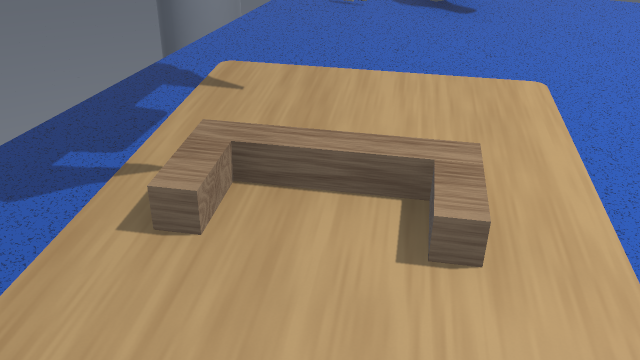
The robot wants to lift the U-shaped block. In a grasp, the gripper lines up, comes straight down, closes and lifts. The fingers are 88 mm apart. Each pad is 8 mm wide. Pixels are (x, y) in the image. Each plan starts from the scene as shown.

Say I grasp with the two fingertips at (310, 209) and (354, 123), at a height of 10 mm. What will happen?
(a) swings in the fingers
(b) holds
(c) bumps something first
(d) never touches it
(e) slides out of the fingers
b

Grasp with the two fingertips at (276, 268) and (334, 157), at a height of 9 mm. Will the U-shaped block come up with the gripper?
No.

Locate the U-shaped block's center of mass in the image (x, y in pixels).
(328, 173)

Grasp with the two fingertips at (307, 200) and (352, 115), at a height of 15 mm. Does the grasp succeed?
Yes

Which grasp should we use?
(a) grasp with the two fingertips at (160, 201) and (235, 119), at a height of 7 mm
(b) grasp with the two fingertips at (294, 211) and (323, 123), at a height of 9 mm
(b)

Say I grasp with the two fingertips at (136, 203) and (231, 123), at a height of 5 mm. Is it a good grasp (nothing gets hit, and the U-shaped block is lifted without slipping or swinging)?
No.

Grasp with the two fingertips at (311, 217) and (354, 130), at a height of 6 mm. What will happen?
It's held firmly, and lifts cleanly.

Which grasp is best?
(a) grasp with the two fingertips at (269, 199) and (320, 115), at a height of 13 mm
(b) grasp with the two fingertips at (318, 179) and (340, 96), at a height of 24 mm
(a)

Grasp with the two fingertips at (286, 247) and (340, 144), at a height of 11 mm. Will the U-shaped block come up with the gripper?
Yes
